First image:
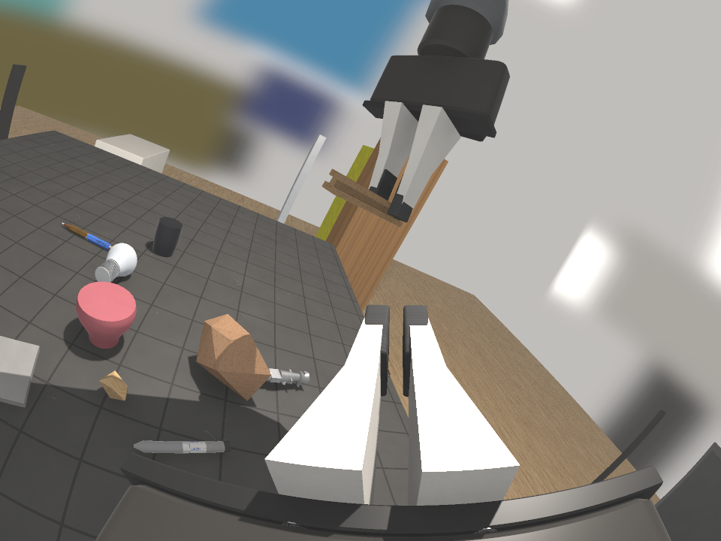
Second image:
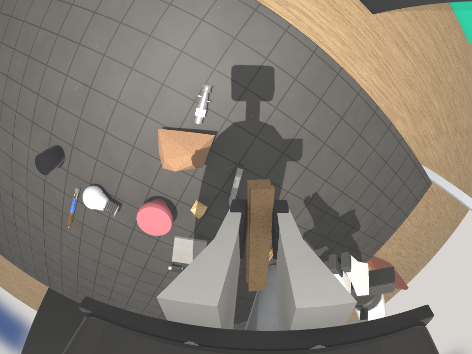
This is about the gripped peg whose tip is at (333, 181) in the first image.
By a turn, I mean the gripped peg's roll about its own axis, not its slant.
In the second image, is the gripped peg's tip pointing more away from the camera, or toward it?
away

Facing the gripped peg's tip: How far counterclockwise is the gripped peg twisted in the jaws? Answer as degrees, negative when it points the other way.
-12
